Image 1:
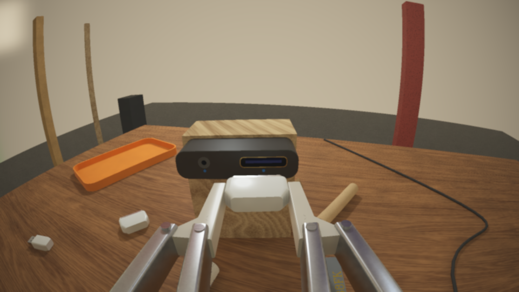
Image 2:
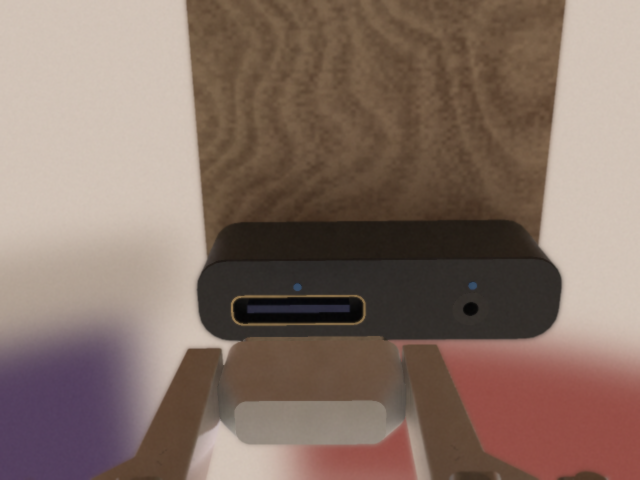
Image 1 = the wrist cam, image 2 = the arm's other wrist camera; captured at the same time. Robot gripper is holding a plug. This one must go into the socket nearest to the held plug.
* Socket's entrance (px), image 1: (263, 162)
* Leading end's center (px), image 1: (256, 180)
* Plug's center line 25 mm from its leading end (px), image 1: (256, 204)
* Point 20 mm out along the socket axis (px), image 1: (264, 175)
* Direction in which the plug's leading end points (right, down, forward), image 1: [-0.01, -0.36, 0.93]
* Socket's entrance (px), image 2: (298, 310)
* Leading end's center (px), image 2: (314, 349)
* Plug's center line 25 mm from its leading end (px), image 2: (310, 421)
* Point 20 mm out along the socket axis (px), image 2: (294, 352)
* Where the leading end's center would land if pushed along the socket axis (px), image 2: (316, 303)
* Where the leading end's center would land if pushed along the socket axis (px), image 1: (257, 164)
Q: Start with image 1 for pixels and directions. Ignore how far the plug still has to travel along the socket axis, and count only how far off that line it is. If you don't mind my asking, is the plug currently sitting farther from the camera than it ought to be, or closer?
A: farther
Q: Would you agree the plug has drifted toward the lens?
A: No
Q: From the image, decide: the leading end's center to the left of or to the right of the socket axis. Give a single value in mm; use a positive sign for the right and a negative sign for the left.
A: -4.5
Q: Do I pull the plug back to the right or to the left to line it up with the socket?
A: right
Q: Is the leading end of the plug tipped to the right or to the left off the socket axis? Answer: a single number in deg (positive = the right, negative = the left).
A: -1
